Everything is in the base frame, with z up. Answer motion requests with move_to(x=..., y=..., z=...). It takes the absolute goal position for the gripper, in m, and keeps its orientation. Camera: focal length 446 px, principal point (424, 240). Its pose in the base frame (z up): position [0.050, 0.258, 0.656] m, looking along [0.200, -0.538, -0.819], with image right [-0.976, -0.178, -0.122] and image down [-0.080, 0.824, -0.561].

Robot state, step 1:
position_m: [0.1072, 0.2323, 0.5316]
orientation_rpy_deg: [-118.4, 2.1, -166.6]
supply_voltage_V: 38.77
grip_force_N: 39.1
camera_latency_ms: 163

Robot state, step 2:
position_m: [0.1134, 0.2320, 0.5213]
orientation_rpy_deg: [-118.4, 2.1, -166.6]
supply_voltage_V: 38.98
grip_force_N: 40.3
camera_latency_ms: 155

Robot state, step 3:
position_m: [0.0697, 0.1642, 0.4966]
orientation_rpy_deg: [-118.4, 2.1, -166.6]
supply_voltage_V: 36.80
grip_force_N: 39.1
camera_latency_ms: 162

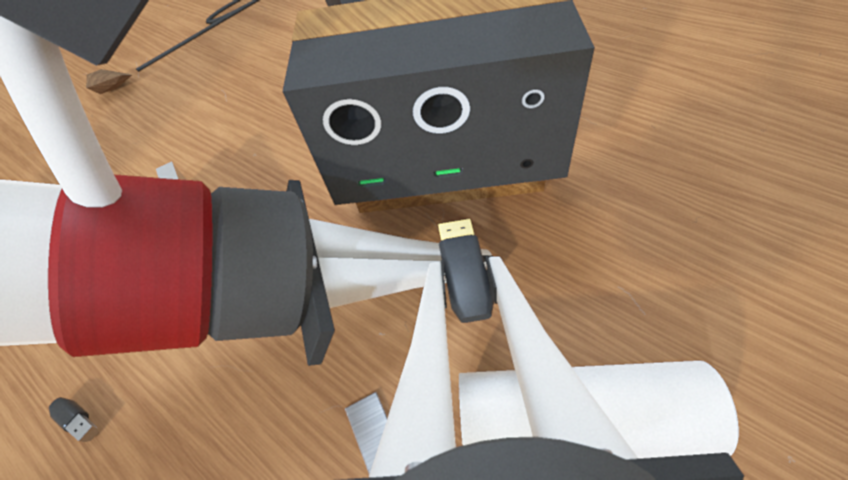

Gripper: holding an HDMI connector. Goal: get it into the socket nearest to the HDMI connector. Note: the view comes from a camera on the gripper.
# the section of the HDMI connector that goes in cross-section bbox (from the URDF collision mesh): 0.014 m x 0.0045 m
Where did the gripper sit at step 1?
[0.1072, 0.2323, 0.5316]
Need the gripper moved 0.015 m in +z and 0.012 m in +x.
move_to(x=0.0817, y=0.1642, z=0.5116)
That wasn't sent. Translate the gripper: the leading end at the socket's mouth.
move_to(x=0.0769, y=0.1342, z=0.4967)
